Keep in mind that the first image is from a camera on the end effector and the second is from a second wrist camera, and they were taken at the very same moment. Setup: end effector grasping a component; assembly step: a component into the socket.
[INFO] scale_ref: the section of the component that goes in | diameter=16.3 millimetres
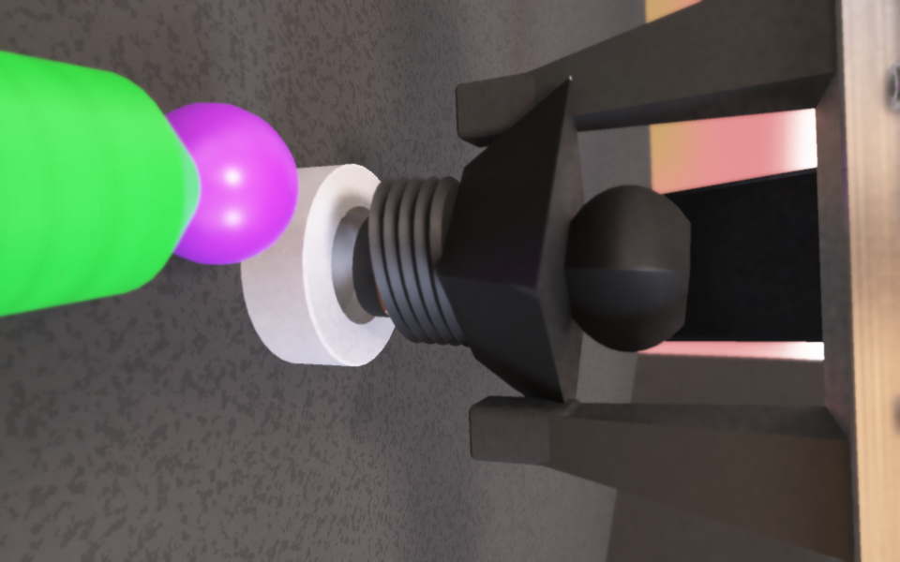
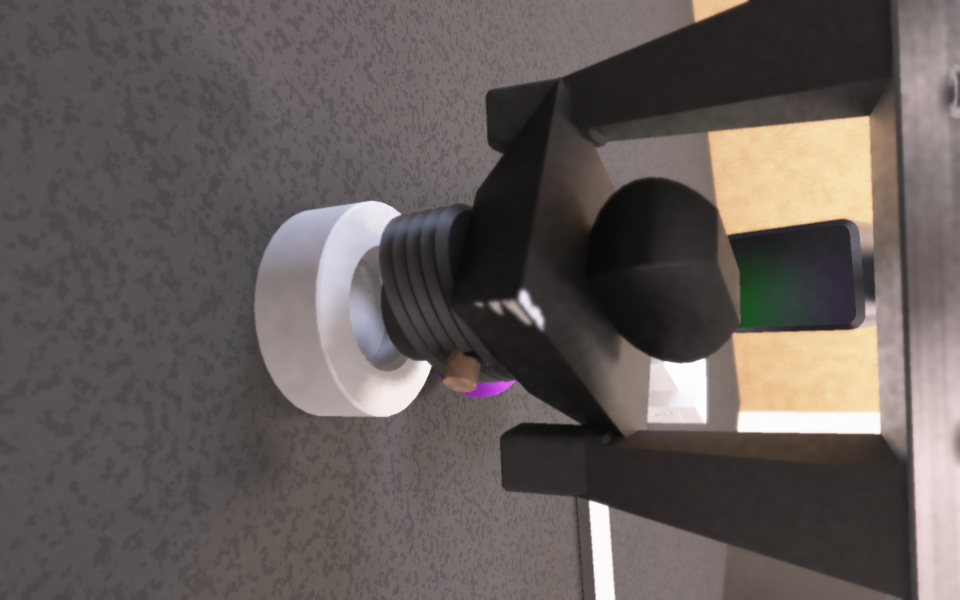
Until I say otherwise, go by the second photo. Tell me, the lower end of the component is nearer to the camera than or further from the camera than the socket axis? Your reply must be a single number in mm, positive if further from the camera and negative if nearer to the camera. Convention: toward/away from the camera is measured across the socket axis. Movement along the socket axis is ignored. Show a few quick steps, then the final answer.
The second photo: tip at (412, 307), socket at (387, 308)
The first photo: tip at (374, 264), socket at (362, 265)
Let g be the gap along the axis, d the offset away from the second photo's camera, and s the offset downward in the second photo
s ≈ 0.2 mm
In the second photo it looks 3.7 mm out along the axis: 0.84 g + 0.55 d = 3.7
In the first photo it looks 1.9 mm out along the axis: 0.88 g - 0.48 d = 1.9
Solving: g = 3.2 mm, d = 1.9 mm
Final answer: 1.9
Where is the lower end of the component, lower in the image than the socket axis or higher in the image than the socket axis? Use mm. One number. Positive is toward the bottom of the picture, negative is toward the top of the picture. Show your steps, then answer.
Tip at (412, 307), socket at (387, 308)
Gap along the axis ≈ 3.2 mm
Pushed straight in, it lands at (394, 308)
Its miss has a component of 1.0 px toward the bottom of the picture
Scale that way ≈ 6.59 px/mm
Offset = 1.0 / 6.59 = 0.2 mm
Final answer: 0.2
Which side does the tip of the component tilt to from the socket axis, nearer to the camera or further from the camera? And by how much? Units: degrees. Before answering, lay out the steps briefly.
If it were straight, the component would be seen about 59° from end-on
It's seen about 56° from end-on
Its tail end leans 59 - 56 = 3° nearer to the camera, so its tip points further from the camera
Final answer: 3° further
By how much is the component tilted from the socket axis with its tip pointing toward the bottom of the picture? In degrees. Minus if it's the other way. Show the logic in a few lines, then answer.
Tip at (412, 307)
30 mm back along its center line: (602, 283)
If it were straight, that would be at (606, 294)
The difference has a component of 10.7 px toward the top of the picture
At about 7.62 px/mm, that's 10.7 / 7.62 = 1.4 mm
Its tail end leans asin(1.4 / 30) = 3° that way, so its tip points toward the bottom of the picture
Final answer: 3
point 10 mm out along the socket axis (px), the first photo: (419, 264)
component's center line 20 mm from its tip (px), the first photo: (499, 268)
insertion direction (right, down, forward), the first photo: [-0.93, 0.00, 0.36]
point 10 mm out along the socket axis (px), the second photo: (445, 304)
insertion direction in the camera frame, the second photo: [-0.90, 0.06, 0.43]
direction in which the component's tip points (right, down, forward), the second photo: [-0.87, 0.11, 0.48]
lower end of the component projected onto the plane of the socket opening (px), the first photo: (356, 264)
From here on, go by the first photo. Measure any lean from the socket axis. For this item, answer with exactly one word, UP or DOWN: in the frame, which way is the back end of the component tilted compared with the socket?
DOWN
